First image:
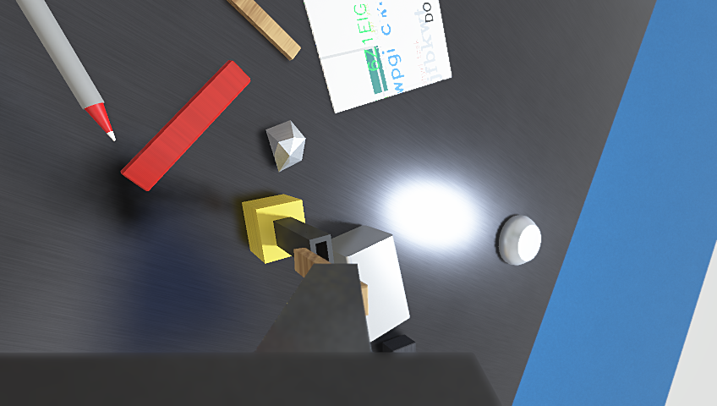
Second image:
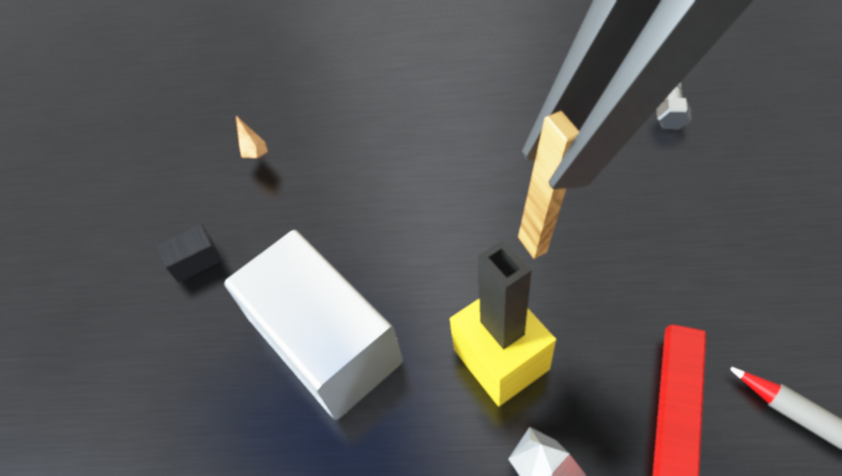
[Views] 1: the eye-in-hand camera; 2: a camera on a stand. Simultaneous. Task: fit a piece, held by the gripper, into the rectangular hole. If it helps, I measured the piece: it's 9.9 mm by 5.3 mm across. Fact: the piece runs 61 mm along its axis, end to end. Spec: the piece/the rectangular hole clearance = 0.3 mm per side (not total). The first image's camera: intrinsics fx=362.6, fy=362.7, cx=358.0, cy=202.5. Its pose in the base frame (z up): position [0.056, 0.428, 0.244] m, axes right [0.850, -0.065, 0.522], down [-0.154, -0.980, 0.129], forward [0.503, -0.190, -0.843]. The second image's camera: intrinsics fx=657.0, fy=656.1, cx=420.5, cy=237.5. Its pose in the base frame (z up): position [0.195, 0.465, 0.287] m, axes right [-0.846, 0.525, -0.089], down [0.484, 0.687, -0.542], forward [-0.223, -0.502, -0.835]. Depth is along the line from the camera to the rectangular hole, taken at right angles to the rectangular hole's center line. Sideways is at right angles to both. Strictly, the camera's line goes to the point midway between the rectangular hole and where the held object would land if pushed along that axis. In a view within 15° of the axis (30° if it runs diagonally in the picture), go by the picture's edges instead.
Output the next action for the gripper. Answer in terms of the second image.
Tilt the piece's rear end 5° left, pivoting on its leading end. Roll it 7° counterclockwise, as seen from its rear end. Move the piece 0.9 cm left and 0.8 cm closer to the camera. Then slide it straight in.
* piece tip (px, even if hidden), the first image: (299, 258)
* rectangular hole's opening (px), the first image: (322, 252)
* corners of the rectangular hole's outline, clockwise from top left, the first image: (315, 243), (326, 240), (329, 261), (318, 264)
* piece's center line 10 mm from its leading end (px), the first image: (306, 263)
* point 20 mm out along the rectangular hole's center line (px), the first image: (342, 264)
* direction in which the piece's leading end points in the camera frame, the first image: [-0.46, -0.09, 0.88]
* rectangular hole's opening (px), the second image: (504, 263)
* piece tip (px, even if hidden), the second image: (532, 245)
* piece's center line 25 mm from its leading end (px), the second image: (543, 203)
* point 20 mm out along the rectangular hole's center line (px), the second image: (505, 230)
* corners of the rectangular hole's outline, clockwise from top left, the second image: (487, 257), (501, 248), (520, 269), (507, 278)
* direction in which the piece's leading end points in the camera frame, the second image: [0.01, 0.54, 0.84]
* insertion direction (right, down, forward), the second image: [0.09, 0.54, 0.84]
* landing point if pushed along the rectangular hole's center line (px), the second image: (532, 246)
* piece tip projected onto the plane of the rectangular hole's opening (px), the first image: (299, 258)
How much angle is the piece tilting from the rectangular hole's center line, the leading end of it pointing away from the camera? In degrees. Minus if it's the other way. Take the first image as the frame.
5
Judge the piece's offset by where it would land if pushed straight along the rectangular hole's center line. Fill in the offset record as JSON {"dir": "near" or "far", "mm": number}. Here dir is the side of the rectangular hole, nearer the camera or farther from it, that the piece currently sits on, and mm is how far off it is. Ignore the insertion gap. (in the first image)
{"dir": "near", "mm": 9}
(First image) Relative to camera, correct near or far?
Far
